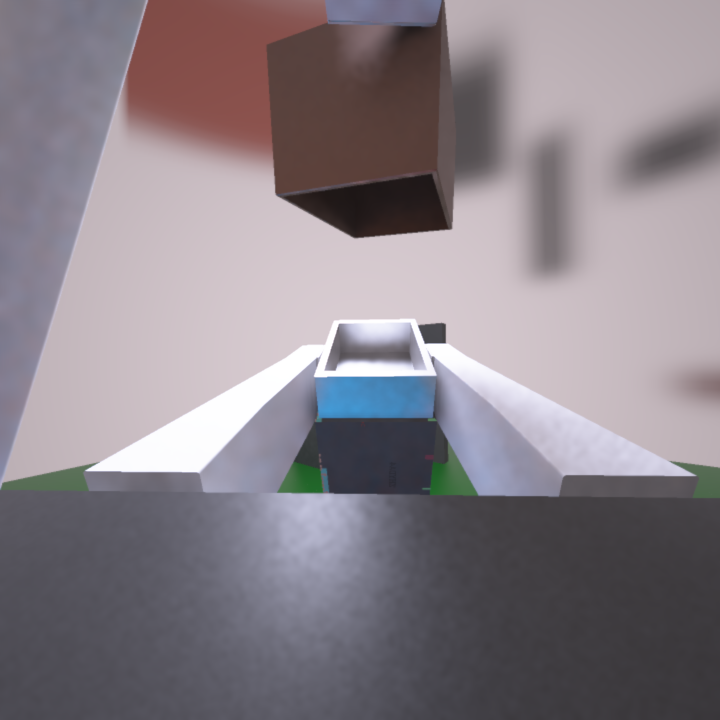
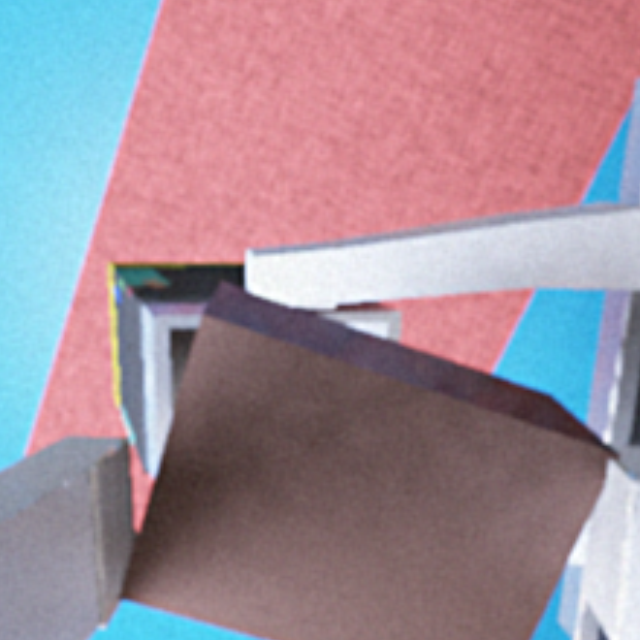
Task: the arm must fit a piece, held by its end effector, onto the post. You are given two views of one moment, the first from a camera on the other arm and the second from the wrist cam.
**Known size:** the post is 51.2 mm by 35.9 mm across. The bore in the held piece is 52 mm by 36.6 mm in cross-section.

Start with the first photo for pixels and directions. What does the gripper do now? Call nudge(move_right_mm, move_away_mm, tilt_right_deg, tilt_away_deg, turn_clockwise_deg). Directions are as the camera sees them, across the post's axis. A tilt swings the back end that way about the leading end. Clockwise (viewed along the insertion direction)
nudge(-2.5, 0.1, 0, -15, -17)
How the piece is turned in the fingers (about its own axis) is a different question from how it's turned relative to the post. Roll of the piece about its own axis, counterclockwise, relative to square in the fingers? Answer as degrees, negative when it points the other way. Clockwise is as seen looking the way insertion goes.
-19
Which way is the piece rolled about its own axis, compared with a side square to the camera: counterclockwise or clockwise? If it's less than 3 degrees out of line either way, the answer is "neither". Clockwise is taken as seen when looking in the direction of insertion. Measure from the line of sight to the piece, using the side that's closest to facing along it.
Clockwise
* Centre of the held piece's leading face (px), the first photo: (381, 216)
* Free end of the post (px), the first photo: (374, 342)
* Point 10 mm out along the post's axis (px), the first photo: (374, 316)
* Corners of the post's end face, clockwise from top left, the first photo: (334, 320), (414, 319), (436, 375), (314, 376)
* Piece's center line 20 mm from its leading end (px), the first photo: (381, 144)
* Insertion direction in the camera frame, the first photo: [0.03, 0.90, 0.44]
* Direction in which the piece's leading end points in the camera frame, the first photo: [0.01, 0.98, 0.18]
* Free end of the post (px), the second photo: (280, 401)
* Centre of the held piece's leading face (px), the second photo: (348, 452)
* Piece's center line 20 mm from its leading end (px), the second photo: (357, 495)
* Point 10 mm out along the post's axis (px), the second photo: (294, 414)
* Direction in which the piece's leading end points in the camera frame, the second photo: [-0.03, -0.35, 0.94]
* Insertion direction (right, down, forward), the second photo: [-0.30, -0.35, 0.89]
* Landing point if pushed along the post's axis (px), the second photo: (281, 389)
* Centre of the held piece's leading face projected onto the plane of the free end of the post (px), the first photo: (381, 342)
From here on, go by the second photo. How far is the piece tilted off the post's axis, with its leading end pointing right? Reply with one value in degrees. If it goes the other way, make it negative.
15
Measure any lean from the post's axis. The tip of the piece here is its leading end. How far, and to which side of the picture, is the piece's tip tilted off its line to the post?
15° to the right
